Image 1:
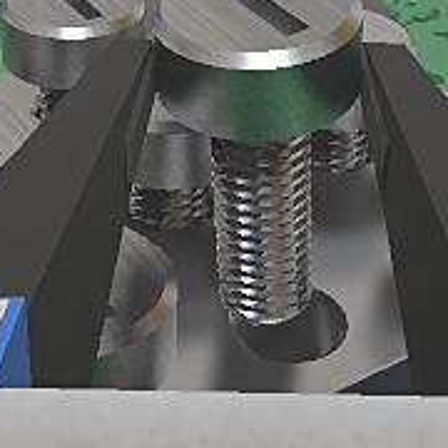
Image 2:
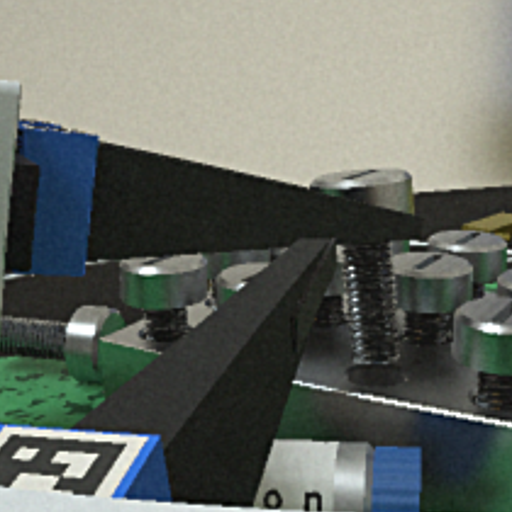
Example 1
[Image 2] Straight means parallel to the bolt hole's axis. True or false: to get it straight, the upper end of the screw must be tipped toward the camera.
True
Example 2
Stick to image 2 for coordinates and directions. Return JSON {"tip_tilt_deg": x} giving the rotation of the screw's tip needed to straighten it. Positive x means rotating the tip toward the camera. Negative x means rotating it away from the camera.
{"tip_tilt_deg": -2}
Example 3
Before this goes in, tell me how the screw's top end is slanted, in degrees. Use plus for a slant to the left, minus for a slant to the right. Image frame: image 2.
+6°
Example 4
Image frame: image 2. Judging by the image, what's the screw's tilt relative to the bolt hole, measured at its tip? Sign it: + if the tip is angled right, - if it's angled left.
6°
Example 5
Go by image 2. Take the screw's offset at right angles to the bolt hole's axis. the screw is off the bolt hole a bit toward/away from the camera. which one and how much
away, 4.7 mm
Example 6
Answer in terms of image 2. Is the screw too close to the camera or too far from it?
Too far
